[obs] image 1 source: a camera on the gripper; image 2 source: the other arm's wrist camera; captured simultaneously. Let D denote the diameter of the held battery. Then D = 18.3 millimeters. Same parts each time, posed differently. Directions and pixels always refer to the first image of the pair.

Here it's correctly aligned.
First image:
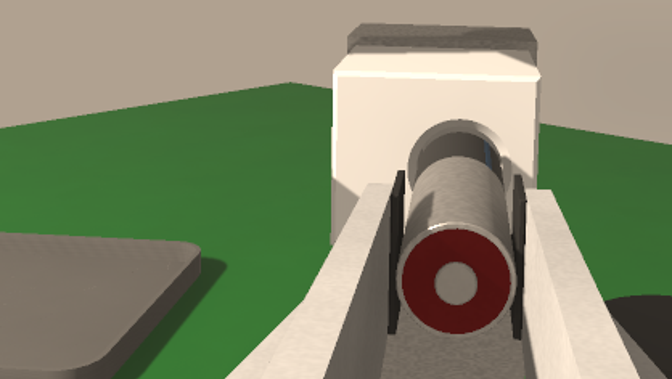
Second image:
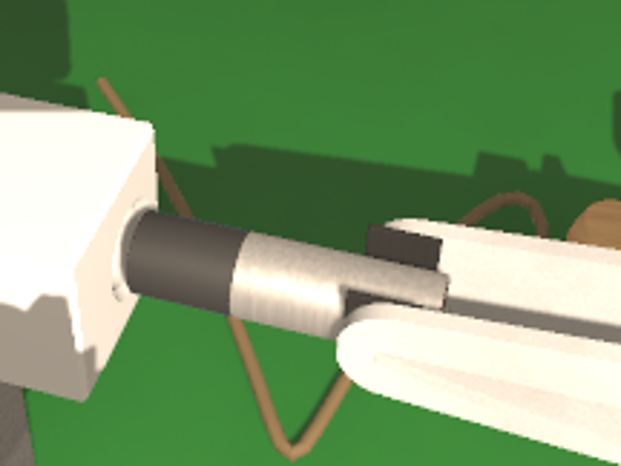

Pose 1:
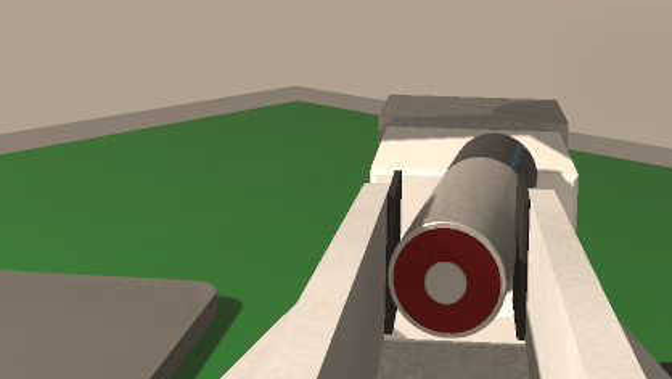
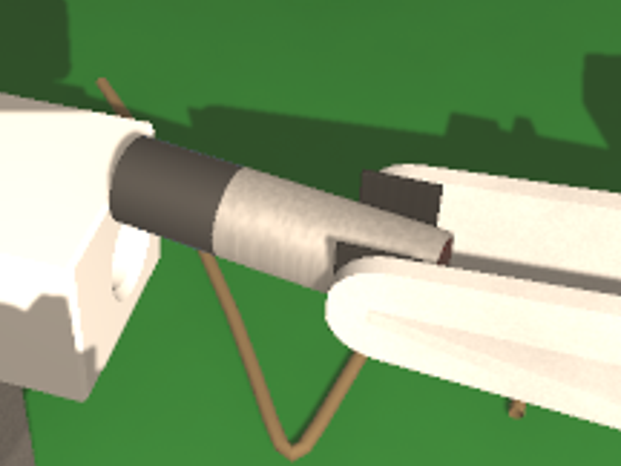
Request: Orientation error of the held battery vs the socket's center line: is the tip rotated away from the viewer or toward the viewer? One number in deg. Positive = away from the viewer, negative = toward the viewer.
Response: 1
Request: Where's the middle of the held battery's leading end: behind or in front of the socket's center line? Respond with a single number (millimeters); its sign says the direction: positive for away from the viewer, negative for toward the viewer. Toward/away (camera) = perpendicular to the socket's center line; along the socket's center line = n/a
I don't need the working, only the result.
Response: -21.3
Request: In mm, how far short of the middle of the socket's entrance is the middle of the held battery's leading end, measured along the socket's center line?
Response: 1.3 mm

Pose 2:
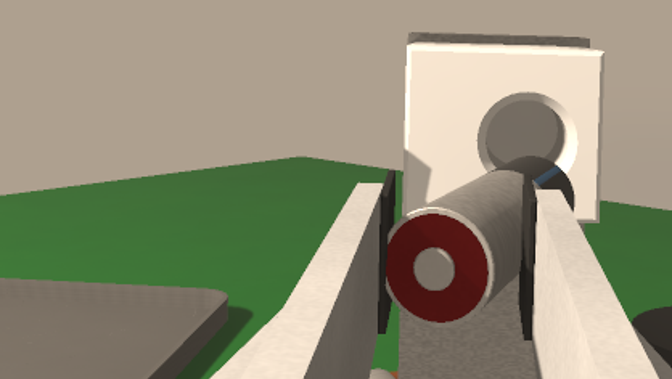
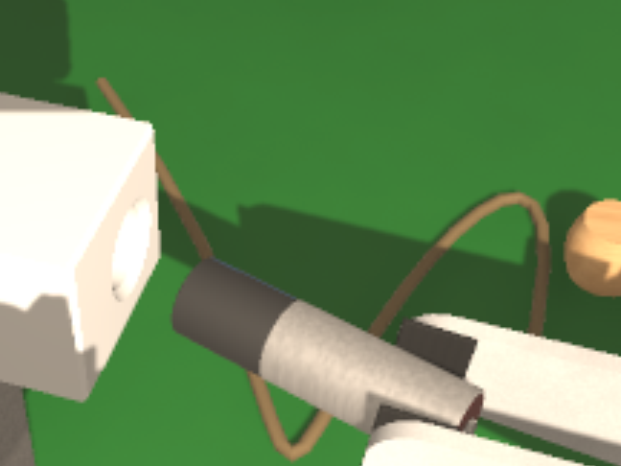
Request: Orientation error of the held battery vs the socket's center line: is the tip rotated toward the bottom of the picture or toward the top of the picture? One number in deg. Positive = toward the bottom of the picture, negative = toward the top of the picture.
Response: 0
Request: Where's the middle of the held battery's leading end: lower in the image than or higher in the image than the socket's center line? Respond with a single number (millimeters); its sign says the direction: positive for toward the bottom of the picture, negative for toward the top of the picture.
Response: 10.4
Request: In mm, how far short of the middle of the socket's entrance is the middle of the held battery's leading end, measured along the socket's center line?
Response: 13.9 mm

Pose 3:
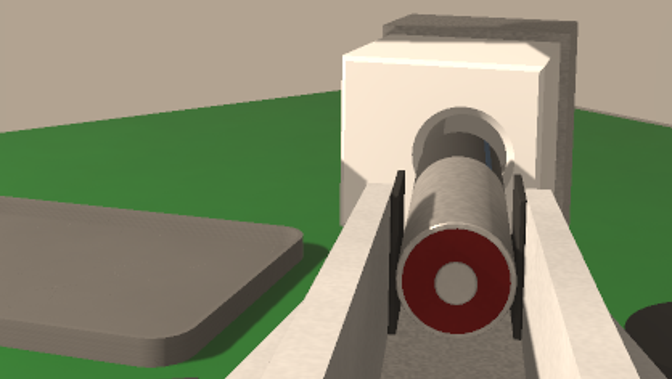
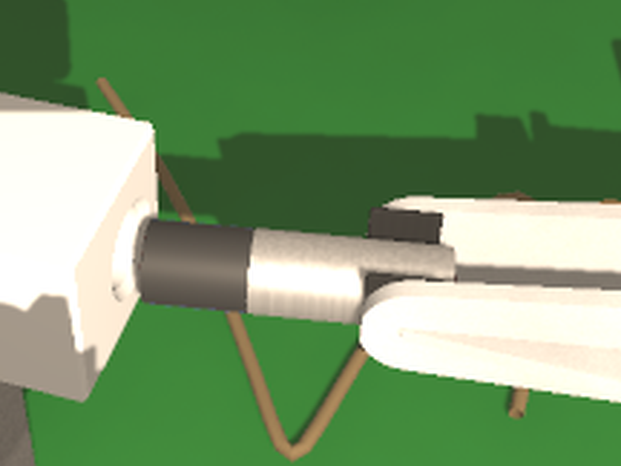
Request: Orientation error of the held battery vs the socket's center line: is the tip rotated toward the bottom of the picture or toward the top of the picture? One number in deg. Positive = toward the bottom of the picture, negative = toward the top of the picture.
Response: 0
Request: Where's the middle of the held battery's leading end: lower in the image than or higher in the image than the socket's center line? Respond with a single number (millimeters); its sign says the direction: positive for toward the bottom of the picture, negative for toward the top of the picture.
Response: 2.5
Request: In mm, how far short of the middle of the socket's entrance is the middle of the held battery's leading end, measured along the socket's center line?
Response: 3.4 mm

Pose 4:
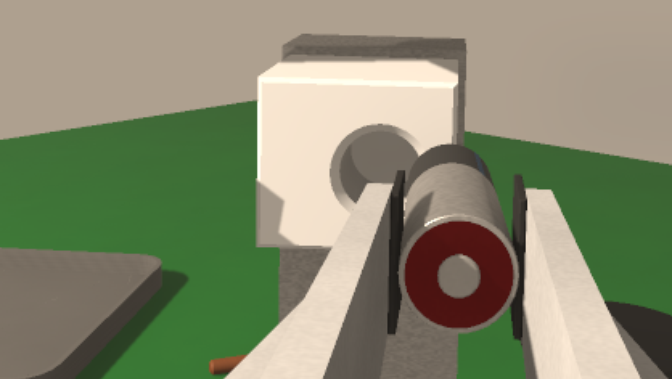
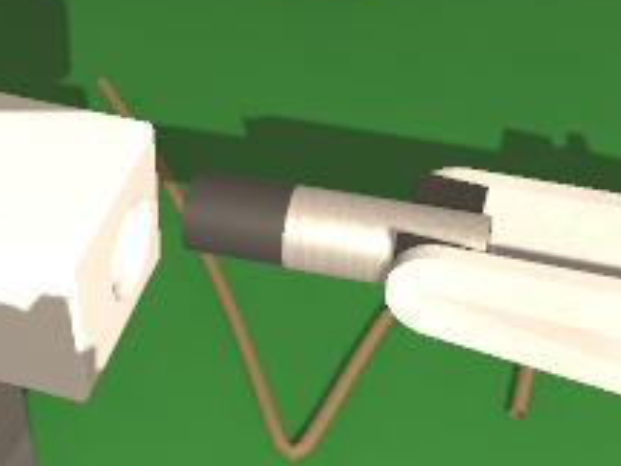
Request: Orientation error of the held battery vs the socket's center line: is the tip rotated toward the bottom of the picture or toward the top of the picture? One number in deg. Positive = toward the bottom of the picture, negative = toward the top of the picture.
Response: 2
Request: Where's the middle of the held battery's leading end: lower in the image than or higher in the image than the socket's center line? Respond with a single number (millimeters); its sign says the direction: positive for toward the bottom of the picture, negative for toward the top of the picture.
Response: 0.4
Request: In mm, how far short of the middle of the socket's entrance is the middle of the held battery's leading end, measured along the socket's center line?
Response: 8.4 mm
